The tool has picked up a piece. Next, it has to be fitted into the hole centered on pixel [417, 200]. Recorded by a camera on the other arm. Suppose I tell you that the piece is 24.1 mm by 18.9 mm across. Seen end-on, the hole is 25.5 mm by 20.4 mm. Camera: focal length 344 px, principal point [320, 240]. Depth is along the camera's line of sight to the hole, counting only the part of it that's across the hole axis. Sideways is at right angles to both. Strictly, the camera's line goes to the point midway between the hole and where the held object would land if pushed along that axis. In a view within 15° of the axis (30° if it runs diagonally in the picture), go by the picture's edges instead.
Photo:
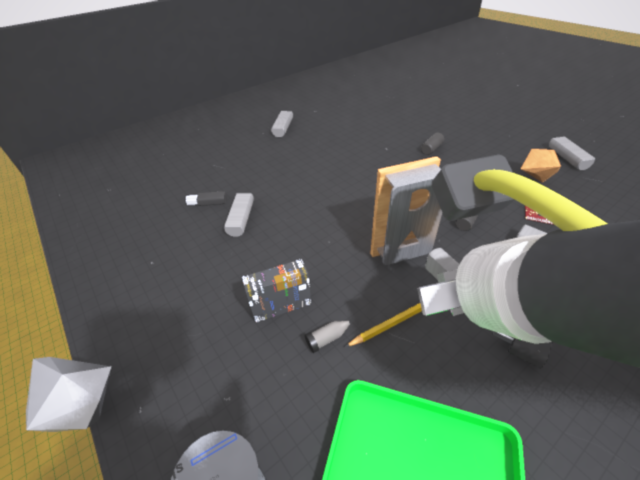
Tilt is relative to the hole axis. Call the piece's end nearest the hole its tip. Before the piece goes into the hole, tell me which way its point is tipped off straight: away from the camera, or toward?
Toward

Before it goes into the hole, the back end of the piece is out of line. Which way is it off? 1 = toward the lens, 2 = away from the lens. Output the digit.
2

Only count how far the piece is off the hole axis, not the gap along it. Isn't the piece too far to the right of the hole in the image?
No

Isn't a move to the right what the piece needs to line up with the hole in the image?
Yes

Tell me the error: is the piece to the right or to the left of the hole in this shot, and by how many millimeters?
To the left, 22.2 millimeters

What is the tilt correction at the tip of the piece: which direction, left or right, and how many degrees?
Right, 9.5°

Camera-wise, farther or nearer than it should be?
Farther

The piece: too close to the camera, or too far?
Too far

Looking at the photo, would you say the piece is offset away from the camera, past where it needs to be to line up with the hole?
Yes
